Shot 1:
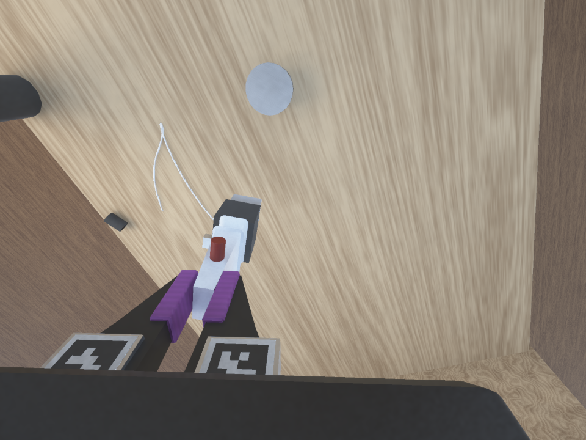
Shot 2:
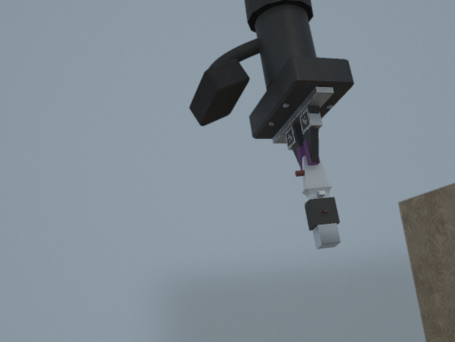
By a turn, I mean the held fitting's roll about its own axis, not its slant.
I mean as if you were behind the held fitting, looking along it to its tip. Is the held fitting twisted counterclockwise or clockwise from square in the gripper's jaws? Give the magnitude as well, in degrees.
10° clockwise
